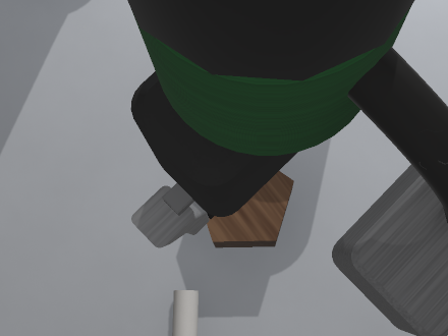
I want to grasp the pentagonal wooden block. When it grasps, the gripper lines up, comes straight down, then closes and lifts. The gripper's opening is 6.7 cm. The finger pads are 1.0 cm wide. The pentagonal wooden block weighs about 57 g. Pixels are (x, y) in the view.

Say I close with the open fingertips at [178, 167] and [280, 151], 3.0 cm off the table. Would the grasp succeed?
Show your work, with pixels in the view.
Way in: clear.
The fingers overlap it by 0.4 cm from their tips.
They meet a corner or a slope.
That's too steep for friction to hold.
Answer: No.
